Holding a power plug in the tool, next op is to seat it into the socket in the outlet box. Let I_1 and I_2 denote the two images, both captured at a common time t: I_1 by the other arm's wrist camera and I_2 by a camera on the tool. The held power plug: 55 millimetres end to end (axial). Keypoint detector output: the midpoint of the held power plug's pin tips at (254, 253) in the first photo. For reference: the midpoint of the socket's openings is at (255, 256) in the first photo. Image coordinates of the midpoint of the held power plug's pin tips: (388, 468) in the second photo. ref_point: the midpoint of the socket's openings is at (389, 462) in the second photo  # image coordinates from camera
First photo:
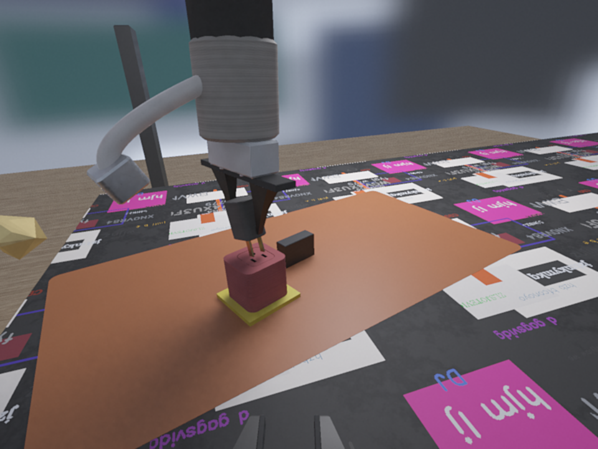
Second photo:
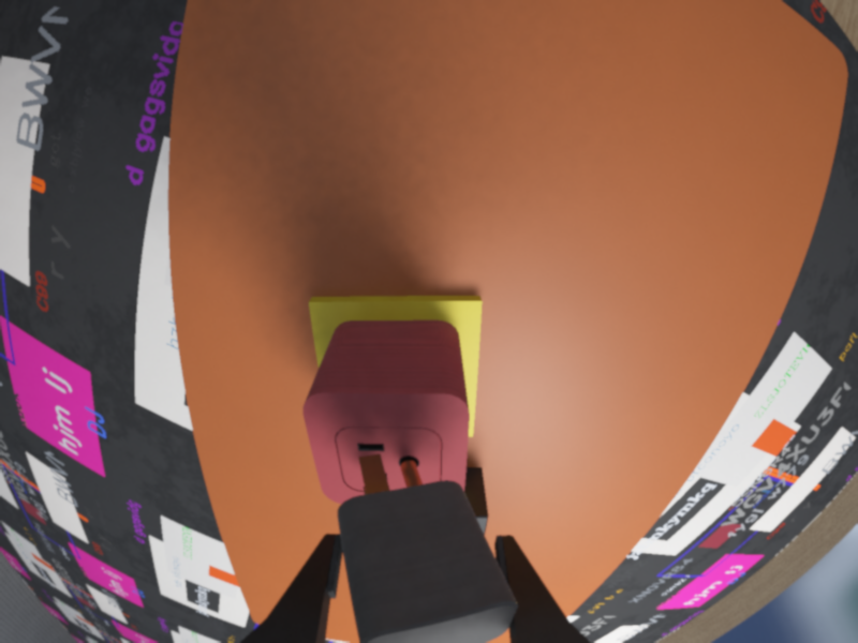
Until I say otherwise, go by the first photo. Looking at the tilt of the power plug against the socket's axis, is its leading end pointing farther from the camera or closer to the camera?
closer
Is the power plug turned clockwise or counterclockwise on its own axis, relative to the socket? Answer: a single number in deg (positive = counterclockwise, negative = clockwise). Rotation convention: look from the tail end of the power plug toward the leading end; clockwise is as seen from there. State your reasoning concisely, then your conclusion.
Across its leading end, its midline runs from (248, 256) to (260, 250)
Matched to the socket, that would run from (248, 256) to (260, 250)
So it's rolled about 0°
Final answer: 0
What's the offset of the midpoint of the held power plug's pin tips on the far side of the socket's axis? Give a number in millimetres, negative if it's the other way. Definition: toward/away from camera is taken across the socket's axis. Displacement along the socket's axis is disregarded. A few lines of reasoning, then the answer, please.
The first photo: leading end at (254, 253), socket at (255, 256)
The second photo: leading end at (388, 468), socket at (389, 462)
Let g be the gap along the axis, d the offset away from the first photo's camera, and s the offset to the right in the first photo
s ≈ -0.6 mm
In the first photo it looks 2.6 mm out along the axis: 0.87 g + 0.5 d = 2.6
In the second photo it looks -0.2 mm across the axis (right is positive): 0.91 d - 0.41 s = -0.2
Solving: g = 3.3 mm, d = -0.5 mm
Final answer: -0.5
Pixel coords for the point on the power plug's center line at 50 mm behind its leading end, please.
(241, 204)
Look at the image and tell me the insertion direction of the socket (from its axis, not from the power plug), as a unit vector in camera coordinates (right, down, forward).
[0.04, 0.90, 0.42]
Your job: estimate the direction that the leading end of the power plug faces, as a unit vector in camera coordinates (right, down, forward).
[0.23, 0.94, 0.24]
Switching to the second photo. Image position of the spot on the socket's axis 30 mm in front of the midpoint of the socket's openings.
(381, 545)
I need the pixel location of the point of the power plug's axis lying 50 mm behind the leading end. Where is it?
(434, 619)
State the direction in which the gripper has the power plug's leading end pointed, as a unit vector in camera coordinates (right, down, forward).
[-0.26, -0.42, 0.87]
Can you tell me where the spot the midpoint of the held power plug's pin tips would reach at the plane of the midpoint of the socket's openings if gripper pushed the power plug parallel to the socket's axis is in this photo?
(389, 460)
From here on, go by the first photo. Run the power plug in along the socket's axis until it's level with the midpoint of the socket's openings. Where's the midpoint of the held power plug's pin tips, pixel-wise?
(255, 256)
